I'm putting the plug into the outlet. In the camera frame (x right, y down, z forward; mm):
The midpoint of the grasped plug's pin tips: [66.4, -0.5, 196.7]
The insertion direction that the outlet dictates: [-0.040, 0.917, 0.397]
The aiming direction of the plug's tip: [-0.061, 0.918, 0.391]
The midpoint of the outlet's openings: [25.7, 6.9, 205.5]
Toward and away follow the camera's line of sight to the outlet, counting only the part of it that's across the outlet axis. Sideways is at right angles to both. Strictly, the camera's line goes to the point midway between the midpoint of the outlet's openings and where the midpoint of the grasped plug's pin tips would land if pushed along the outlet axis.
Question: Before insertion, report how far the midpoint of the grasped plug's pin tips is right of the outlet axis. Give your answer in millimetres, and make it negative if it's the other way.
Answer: +40.2
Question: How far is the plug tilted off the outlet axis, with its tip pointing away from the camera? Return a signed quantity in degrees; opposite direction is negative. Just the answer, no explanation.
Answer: -1
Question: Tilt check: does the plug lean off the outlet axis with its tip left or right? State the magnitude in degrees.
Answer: Left, 1 deg
